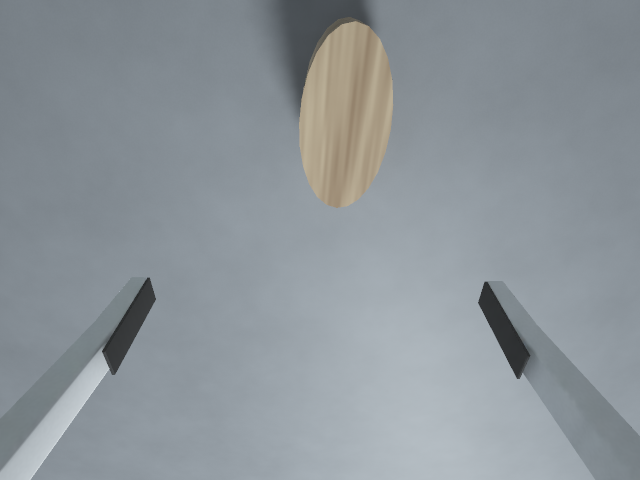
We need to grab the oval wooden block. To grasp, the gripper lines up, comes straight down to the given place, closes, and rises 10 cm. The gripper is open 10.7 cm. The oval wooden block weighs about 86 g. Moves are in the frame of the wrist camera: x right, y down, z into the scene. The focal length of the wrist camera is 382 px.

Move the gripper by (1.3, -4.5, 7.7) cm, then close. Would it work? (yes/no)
no

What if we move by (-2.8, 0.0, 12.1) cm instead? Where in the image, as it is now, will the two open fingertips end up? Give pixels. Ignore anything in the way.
(192, 264) and (358, 266)

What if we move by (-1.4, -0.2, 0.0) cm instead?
(109, 282) and (437, 286)

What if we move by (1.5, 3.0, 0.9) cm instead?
(207, 370) and (512, 373)

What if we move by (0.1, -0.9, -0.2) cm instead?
(154, 261) and (487, 265)

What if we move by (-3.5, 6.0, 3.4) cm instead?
(105, 421) and (362, 423)

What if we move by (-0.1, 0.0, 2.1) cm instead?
(173, 281) and (453, 284)
